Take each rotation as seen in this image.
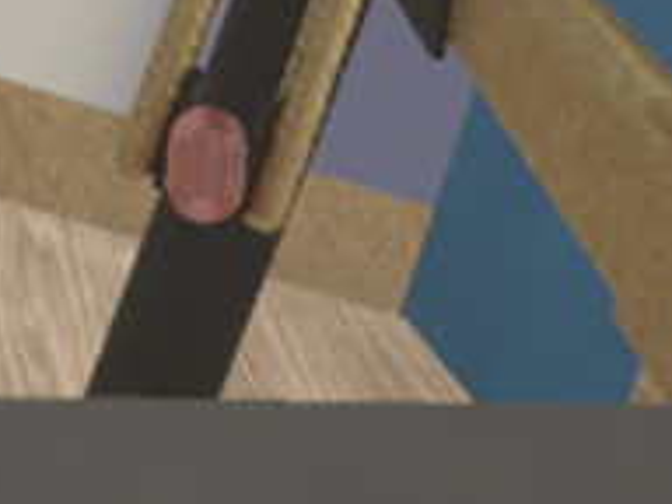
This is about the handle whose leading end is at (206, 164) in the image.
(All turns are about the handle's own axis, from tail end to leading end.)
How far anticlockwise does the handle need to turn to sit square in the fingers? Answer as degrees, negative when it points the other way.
-17

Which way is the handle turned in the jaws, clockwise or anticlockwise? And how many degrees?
Anticlockwise, 17°

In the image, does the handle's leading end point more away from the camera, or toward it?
Toward
